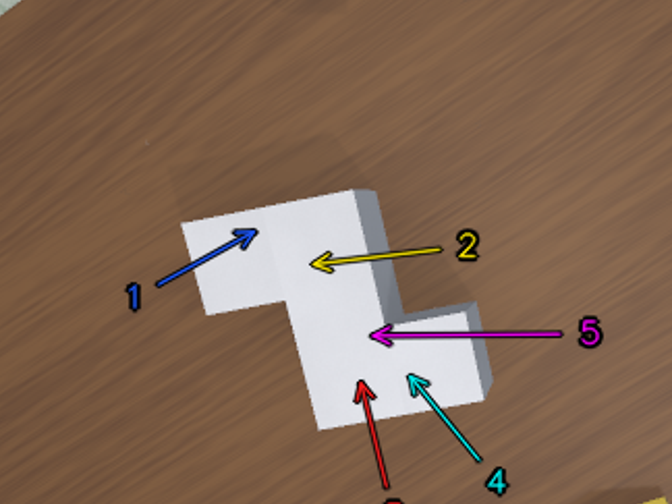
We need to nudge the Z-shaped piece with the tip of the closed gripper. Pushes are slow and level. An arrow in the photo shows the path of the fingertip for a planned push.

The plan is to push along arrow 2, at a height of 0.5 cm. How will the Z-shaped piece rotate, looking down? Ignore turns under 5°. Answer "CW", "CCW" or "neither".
CCW
